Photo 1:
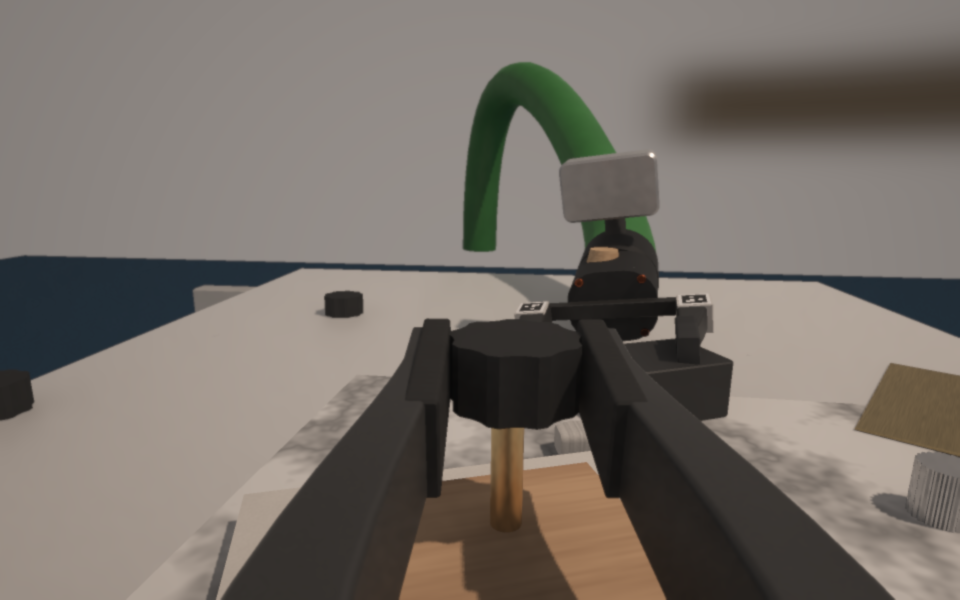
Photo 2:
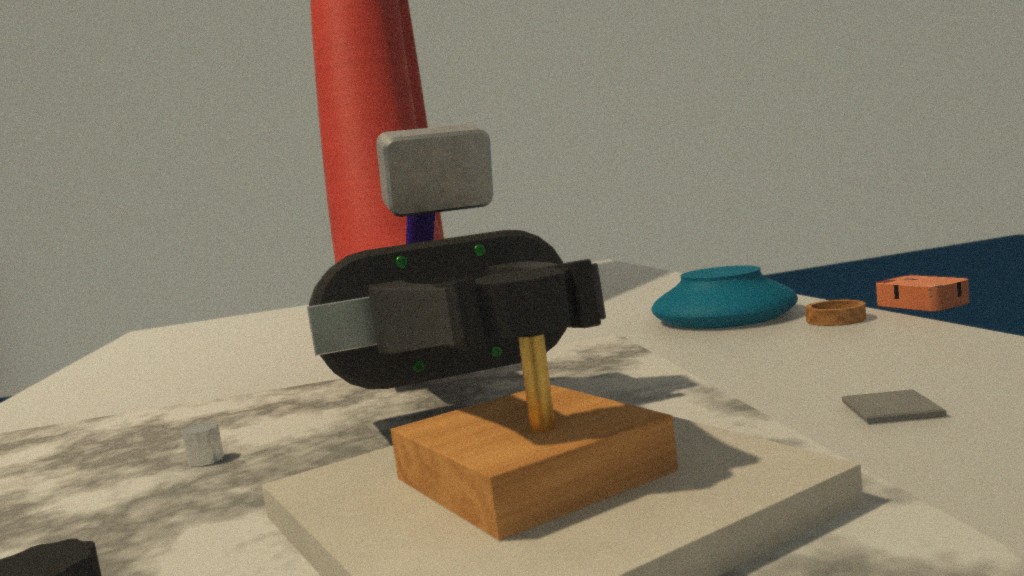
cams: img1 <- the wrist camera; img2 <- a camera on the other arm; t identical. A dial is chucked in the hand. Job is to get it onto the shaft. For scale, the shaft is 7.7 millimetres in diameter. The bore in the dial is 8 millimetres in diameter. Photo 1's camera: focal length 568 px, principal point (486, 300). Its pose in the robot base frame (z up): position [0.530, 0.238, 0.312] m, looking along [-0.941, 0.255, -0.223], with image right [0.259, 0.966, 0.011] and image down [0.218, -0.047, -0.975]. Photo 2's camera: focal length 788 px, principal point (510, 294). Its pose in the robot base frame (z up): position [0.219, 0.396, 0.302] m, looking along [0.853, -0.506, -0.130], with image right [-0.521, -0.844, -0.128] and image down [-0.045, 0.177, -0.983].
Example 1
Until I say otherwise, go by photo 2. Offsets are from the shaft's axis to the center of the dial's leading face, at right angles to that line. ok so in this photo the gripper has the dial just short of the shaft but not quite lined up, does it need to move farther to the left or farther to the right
farther to the right
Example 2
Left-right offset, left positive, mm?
1.5 mm
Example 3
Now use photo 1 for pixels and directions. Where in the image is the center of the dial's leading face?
(514, 401)
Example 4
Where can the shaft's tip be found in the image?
(508, 410)
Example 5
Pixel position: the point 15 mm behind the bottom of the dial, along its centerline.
(515, 338)
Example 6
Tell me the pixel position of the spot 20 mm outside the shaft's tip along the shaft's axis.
(509, 325)
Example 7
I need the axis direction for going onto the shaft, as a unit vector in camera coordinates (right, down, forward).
[-0.01, 0.97, 0.22]
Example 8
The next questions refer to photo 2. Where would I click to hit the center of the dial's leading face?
(524, 327)
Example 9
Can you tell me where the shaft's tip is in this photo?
(530, 334)
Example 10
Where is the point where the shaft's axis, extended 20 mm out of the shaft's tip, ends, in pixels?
(522, 268)
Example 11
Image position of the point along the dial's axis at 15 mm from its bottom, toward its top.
(518, 277)
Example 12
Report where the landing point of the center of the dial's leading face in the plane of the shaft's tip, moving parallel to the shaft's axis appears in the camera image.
(525, 335)
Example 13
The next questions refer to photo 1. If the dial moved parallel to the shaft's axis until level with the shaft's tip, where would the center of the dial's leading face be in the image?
(514, 411)
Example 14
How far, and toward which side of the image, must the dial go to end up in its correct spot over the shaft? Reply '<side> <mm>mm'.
left 1.4mm
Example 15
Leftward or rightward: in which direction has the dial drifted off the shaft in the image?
Rightward
